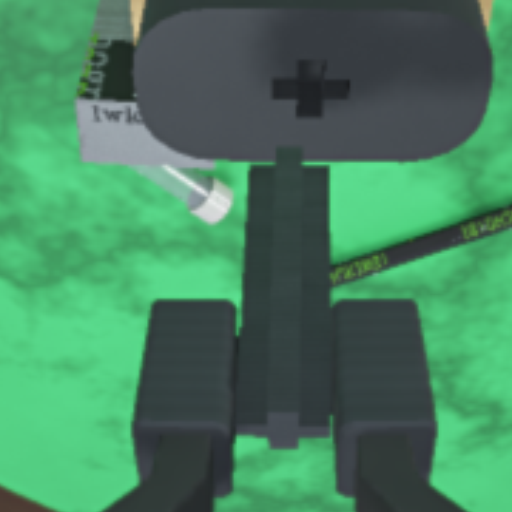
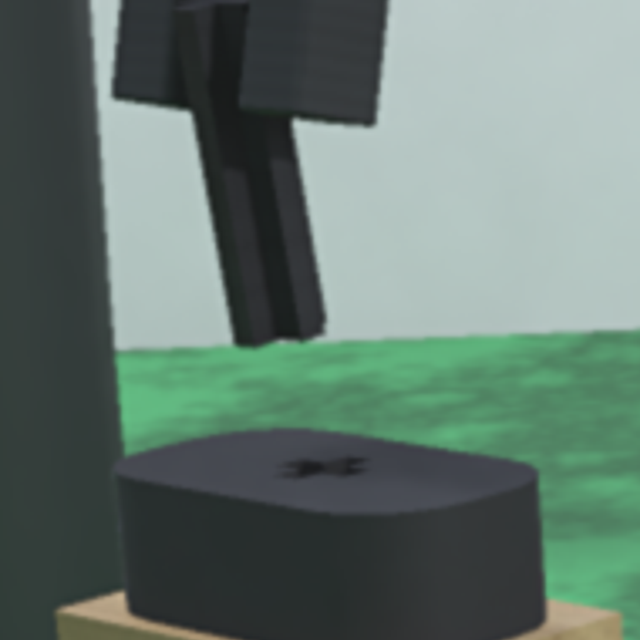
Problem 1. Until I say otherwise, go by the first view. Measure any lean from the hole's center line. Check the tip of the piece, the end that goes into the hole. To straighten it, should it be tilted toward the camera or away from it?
Away from it
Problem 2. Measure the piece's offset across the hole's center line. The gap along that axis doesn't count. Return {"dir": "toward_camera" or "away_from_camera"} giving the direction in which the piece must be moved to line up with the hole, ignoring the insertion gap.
{"dir": "toward_camera"}
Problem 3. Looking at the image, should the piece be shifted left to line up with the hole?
No
